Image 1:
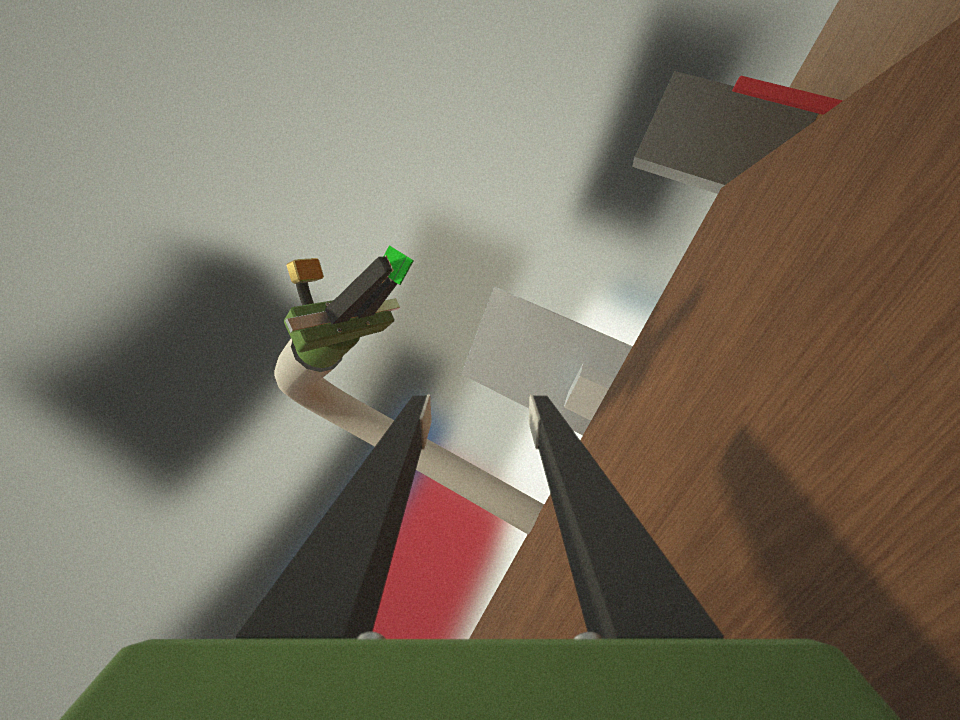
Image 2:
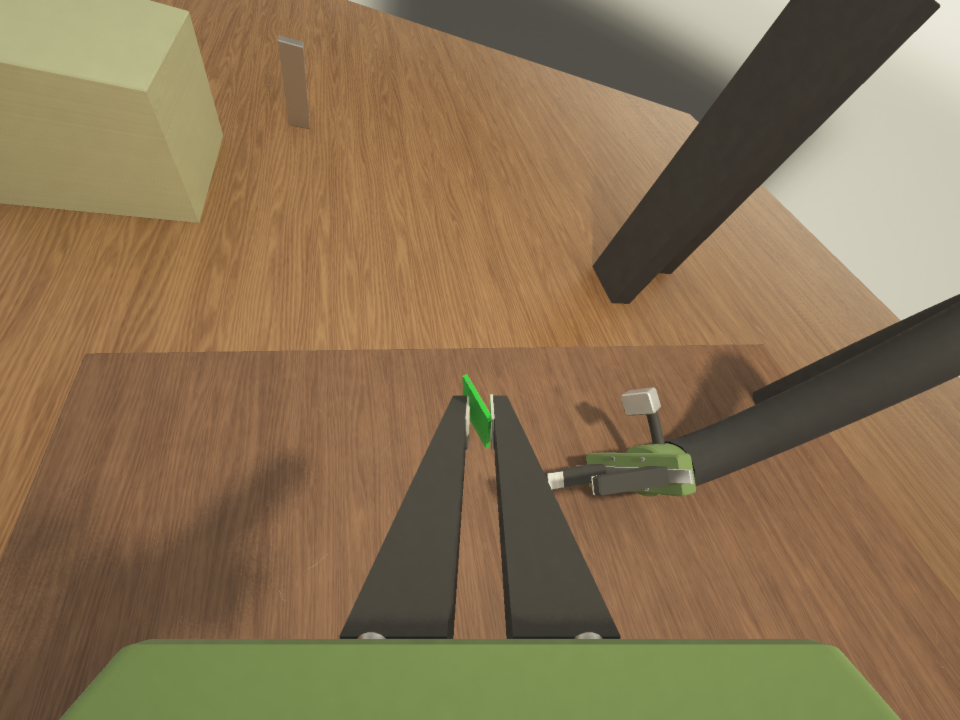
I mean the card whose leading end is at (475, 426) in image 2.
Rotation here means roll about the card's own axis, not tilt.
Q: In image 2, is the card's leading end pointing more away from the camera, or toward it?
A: away
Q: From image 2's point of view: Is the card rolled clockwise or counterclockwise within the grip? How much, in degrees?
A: counterclockwise, 28°
